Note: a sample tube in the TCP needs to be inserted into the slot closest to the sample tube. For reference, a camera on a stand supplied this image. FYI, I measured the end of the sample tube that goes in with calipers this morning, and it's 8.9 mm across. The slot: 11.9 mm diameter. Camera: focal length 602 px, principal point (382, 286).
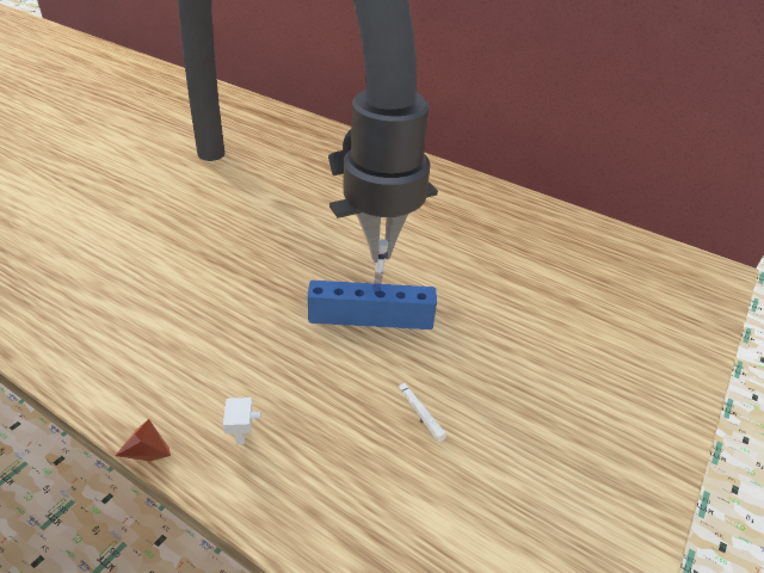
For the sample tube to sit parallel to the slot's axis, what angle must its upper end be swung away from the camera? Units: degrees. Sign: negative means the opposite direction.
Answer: 5.4

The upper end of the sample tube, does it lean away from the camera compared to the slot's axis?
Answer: No

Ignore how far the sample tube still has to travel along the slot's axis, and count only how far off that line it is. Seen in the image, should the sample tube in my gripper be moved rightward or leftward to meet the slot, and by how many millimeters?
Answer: Rightward, 5 mm

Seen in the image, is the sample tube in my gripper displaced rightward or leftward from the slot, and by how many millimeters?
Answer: Leftward, 5 mm

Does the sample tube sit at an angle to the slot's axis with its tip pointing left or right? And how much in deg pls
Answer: Left, 3.2°

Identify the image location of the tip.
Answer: (375, 294)

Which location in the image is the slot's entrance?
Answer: (380, 294)

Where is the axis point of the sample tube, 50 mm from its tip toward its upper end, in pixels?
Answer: (380, 263)

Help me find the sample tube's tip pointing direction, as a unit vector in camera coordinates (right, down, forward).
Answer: [-0.10, 0.68, 0.72]

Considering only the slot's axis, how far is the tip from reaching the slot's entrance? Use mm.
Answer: 1 mm

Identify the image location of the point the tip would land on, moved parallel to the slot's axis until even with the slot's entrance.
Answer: (375, 294)

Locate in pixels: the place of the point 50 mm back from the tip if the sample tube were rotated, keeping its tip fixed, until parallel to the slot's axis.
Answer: (378, 260)
